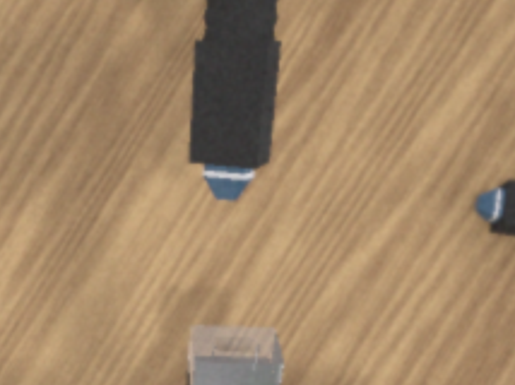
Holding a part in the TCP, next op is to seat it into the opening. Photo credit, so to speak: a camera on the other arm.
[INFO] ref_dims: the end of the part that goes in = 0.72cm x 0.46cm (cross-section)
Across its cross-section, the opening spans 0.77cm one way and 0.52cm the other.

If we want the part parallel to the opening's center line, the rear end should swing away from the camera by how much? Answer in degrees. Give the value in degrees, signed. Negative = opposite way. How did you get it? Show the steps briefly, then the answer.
Tip at (226, 198)
20 mm back along its center line: (237, 51)
If it were straight, that would be at (241, 55)
The difference has a component of 4.8 px away from the camera
At about 1.58 px/mm, that's 4.8 / 1.58 = 3.0 mm
Its rear end leans asin(3.0 / 20) = 9° that way, so its tip points towards the camera
=> -9
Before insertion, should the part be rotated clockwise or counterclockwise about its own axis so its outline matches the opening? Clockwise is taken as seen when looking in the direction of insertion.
counterclockwise
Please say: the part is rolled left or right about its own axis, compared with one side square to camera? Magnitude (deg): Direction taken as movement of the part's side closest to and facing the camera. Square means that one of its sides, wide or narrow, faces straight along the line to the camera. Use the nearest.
left, 17 deg
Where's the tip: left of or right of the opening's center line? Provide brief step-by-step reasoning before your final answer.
Tip at (226, 198), opening at (236, 344)
Gap along the axis ≈ 25.7 mm
Pushed straight in, it lands at (212, 345)
Its miss has a component of 23.7 px left
Scale that way ≈ 5.76 px/mm
Offset = 23.7 / 5.76 = 4.1 mm
=> left
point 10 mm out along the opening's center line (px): (242, 291)
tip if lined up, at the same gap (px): (253, 198)
